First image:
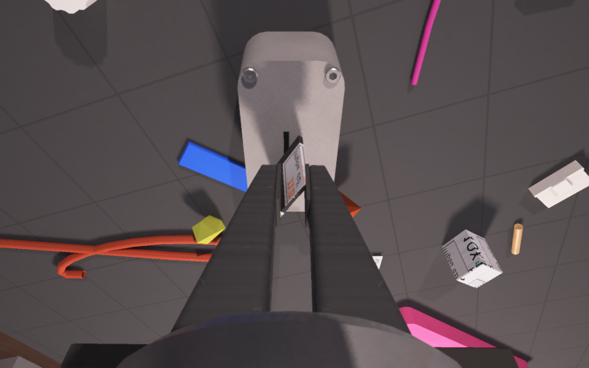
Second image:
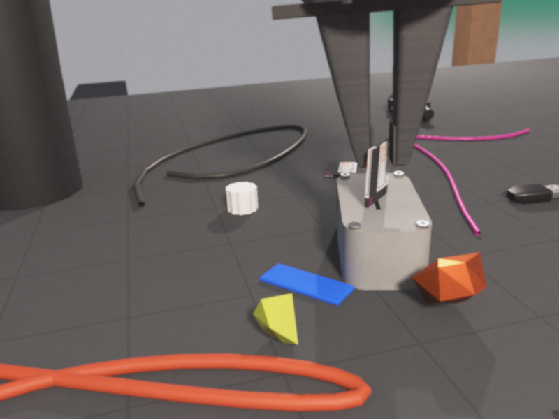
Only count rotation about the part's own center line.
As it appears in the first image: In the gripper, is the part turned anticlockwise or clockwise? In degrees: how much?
clockwise, 32°
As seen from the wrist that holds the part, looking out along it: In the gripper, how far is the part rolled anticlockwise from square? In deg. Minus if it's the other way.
-32
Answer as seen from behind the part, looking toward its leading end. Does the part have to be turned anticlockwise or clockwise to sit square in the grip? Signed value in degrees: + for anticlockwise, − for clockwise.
+32
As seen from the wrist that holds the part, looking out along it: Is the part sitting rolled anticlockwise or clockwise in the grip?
clockwise
